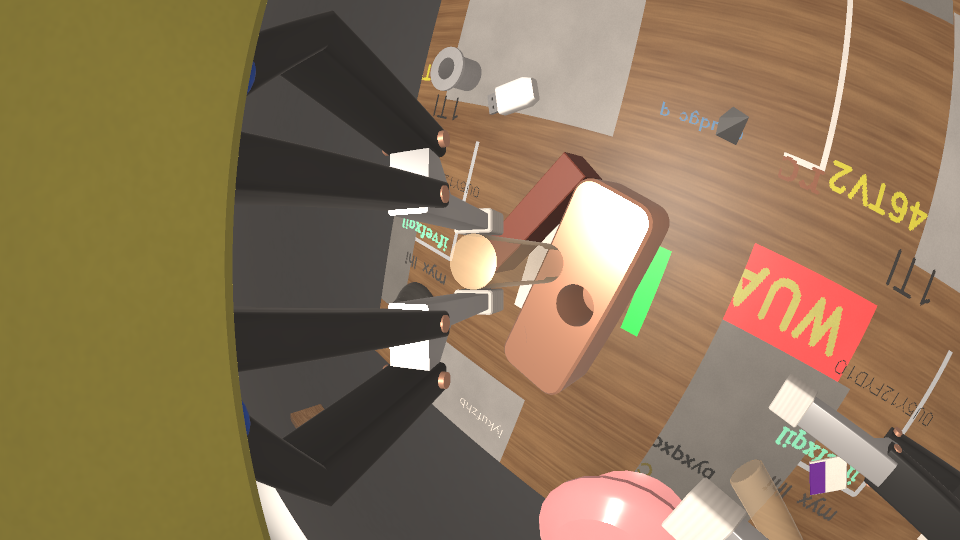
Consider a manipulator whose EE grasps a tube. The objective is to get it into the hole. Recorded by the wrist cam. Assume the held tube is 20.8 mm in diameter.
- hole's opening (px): (574, 305)
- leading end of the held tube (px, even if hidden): (545, 263)
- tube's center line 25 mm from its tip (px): (524, 262)
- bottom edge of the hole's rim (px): (580, 326)
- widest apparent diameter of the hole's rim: 43 px
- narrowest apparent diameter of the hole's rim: 37 px
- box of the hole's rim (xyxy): [556, 284, 593, 326]
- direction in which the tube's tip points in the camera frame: [0.54, -0.01, 0.84]
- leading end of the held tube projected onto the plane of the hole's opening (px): (548, 262)
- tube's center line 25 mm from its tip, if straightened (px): (516, 268)
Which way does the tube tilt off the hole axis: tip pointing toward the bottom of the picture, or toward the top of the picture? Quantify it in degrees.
3.6° down
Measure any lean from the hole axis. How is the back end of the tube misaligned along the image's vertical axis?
Tilted up
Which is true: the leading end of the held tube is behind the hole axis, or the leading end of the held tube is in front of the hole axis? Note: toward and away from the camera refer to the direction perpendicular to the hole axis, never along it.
behind
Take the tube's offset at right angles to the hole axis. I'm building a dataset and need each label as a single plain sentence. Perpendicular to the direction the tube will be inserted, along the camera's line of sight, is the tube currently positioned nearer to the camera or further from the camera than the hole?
It is positioned further from the camera.
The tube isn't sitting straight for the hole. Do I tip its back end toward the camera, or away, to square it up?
Away
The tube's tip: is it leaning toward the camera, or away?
away
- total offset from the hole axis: 26.6 mm
